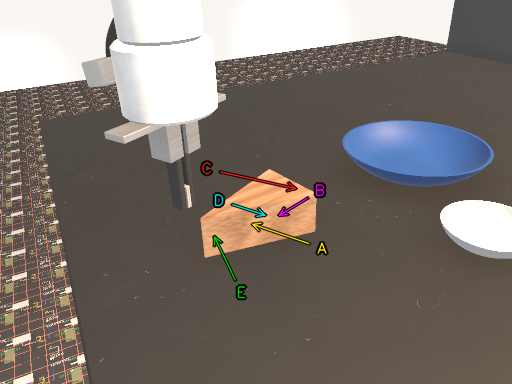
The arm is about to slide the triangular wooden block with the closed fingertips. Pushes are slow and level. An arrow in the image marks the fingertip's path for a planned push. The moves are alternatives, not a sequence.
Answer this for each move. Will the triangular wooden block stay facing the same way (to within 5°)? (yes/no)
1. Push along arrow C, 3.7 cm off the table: no
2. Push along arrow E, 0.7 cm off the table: no
